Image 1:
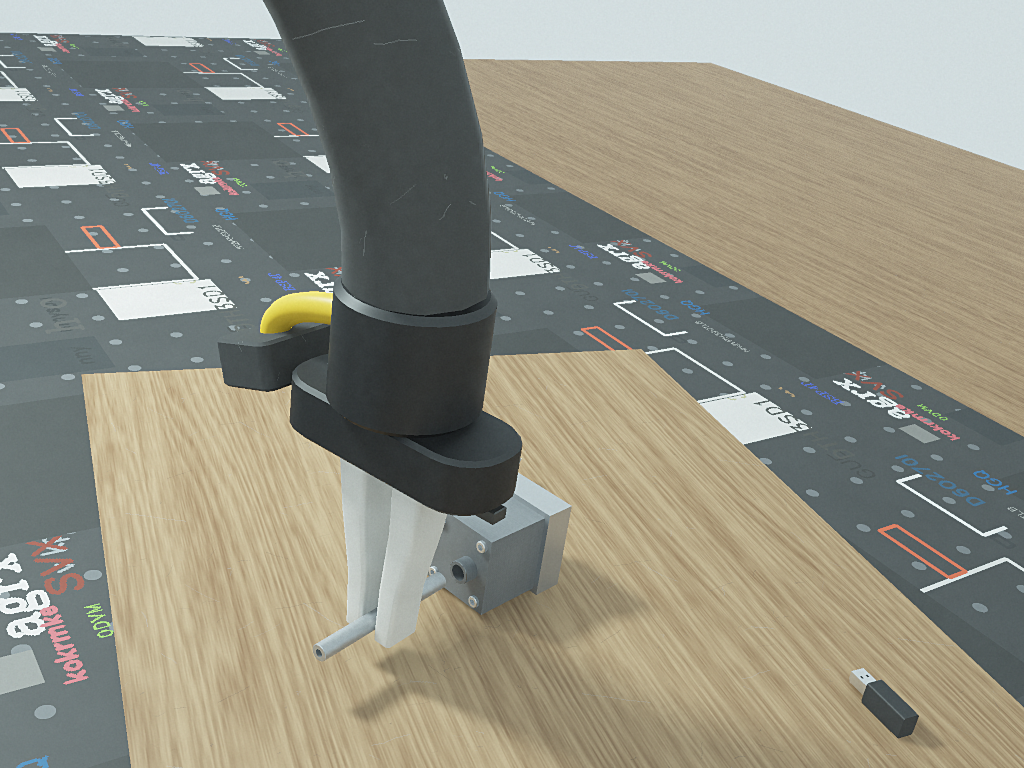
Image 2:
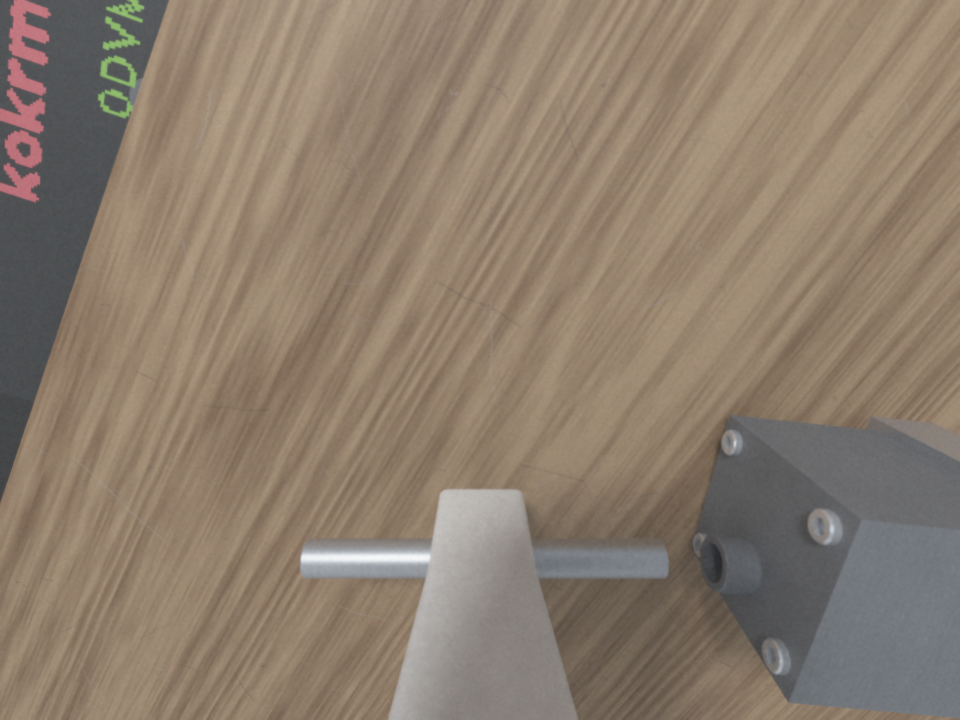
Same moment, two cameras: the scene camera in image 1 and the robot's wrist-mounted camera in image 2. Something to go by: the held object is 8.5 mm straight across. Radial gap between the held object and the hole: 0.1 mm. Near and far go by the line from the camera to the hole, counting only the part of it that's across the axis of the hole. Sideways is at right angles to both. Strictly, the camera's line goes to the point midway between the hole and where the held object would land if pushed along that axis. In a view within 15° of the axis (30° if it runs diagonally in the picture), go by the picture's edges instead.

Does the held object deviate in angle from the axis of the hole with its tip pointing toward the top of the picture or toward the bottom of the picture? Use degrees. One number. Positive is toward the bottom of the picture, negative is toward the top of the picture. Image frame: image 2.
-5
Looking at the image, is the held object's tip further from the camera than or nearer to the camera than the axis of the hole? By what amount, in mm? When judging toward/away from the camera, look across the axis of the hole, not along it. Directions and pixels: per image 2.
nearer, 0.6 mm
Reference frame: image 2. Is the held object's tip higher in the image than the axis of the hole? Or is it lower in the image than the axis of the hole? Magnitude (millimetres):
lower, 0.1 mm
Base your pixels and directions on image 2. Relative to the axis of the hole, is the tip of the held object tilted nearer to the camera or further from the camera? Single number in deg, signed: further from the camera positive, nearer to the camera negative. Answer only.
-4
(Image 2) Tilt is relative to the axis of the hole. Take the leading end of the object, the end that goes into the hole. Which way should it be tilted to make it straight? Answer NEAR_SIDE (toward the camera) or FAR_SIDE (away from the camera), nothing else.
FAR_SIDE
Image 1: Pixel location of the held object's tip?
x=439, y=580
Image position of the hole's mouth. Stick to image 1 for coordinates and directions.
x=457, y=572
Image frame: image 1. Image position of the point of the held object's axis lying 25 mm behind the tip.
x=405, y=600
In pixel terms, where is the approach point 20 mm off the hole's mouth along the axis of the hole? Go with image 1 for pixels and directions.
x=428, y=586
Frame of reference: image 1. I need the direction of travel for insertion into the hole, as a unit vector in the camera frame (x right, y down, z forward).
[0.70, -0.23, 0.68]
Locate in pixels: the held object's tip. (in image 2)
x=661, y=558
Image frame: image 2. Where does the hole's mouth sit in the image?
x=712, y=562
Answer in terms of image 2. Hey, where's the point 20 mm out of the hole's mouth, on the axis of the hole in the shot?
x=628, y=554
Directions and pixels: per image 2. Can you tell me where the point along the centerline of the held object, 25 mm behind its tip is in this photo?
x=553, y=558
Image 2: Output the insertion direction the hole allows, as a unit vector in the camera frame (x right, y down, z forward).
[0.99, 0.11, 0.03]
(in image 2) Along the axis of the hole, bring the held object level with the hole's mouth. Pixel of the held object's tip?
x=713, y=563
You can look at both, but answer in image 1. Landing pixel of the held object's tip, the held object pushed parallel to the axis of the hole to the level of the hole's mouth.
x=457, y=571
